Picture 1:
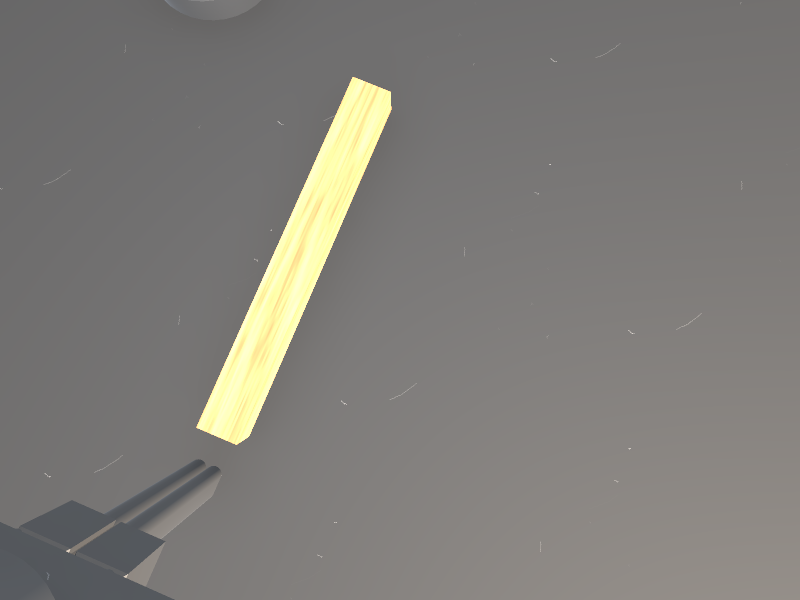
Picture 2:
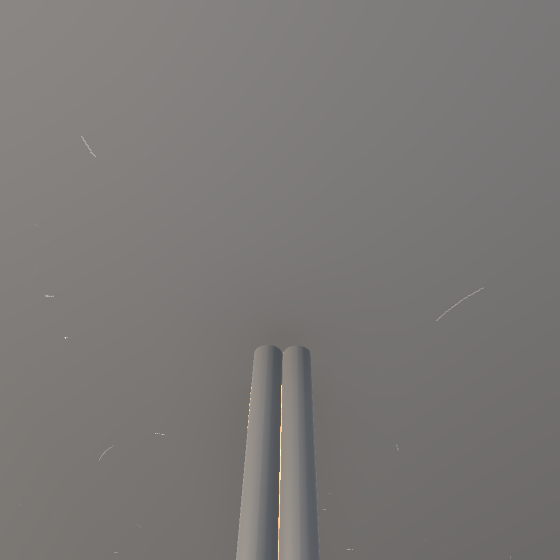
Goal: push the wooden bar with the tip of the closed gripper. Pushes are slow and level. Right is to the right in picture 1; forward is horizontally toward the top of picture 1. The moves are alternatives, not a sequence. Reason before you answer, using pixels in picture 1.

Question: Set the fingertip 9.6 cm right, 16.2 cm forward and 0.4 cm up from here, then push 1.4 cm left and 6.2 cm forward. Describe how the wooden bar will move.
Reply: Center of mass: [300, 257]
Path: [365, 209] to [343, 113]
Looking along the push, its line passes 4.6 cm right of the center of mass.
Pushing on the right turns it counterclockwise.
Answer: It slides, and turns counterclockwise by about 15° (seen from above).

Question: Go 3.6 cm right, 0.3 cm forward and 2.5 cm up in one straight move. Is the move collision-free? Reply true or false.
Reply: Path of the gripper's tip: [202, 479] to [248, 487]
Height above the table: 1.2 cm to 3.7 cm
Nothing is in the way.
Answer: true

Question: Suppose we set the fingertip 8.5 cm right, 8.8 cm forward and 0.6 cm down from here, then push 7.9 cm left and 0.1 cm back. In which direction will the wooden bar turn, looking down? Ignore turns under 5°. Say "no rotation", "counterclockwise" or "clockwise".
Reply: Center of mass: [300, 257]
Path: [349, 330] to [222, 332]
Looking along the push, its line passes 4.6 cm left of the center of mass.
Pushing on the left turns it clockwise.
Answer: clockwise

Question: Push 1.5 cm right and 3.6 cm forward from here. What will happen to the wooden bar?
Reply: Center of mass: [300, 257]
Path: [202, 479] to [229, 417]
The line of the push goes through the center of mass.
That leaves almost no lever to turn it.
Answer: It slides along with almost no turn.

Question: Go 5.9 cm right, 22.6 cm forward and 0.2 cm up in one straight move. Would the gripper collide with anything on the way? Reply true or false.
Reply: Path of the gripper's tip: [202, 479] to [308, 112]
Height above the table: 1.2 cm to 1.4 cm
After 1.9 cm, a finger hits the wooden bar at [210, 427].
Answer: true

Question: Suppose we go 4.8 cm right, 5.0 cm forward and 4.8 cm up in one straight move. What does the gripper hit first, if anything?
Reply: Path of the gripper's tip: [202, 479] to [260, 405]
Height above the table: 1.2 cm to 6.0 cm
Nothing is in the way.
Answer: Nothing

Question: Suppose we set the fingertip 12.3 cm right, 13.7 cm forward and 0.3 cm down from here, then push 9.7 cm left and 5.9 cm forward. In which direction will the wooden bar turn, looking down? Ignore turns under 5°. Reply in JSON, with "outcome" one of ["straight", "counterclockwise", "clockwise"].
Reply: Center of mass: [300, 257]
Path: [408, 252] to [256, 161]
Looking along the push, its line passes 3.8 cm right of the center of mass.
Pushing on the right turns it counterclockwise.
Answer: {"outcome": "counterclockwise"}

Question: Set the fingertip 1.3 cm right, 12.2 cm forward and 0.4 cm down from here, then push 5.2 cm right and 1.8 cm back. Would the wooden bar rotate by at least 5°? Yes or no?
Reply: Center of mass: [300, 257]
Path: [233, 275] to [315, 304]
Looking along the push, its line passes 2.5 cm right of the center of mass.
Pushing on the right turns it counterclockwise.
Answer: Yes
